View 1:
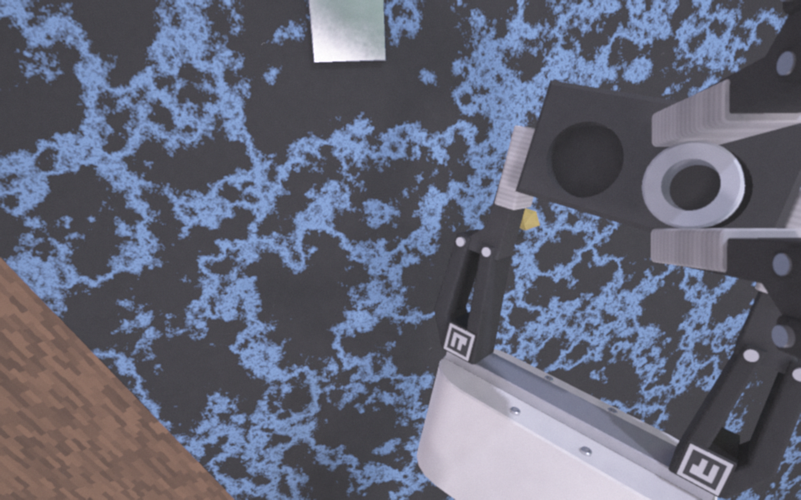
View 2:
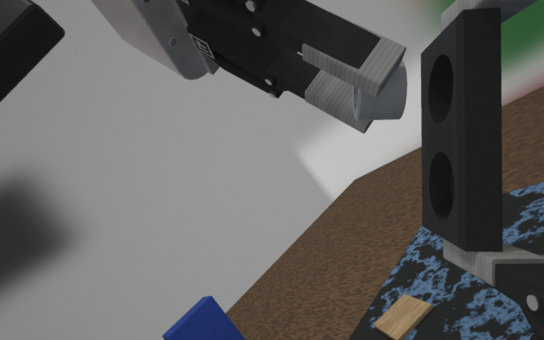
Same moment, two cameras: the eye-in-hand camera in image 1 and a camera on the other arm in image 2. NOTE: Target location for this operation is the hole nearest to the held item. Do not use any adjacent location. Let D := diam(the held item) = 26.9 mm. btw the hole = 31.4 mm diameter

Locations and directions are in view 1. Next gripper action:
It's lined up and straight, so slide it straight in.

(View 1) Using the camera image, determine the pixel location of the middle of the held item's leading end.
(695, 188)

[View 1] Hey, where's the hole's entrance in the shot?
(700, 188)

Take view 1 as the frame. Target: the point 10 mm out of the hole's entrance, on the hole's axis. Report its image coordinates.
(698, 187)

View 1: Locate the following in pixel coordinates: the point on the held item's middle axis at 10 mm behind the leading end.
(693, 186)

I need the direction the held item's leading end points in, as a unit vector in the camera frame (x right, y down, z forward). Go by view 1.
[0.57, -0.04, 0.82]

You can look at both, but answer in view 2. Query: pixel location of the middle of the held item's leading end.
(399, 90)

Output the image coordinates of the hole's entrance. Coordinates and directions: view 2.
(439, 89)

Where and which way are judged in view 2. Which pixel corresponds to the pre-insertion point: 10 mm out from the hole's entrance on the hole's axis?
(416, 90)

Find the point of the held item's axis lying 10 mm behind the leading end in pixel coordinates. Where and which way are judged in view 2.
(377, 91)

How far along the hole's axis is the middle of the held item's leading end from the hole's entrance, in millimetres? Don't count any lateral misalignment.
18.1 mm

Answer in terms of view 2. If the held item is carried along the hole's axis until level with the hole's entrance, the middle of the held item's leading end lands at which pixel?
(440, 88)

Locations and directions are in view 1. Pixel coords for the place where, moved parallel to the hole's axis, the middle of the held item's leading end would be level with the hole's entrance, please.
(700, 191)
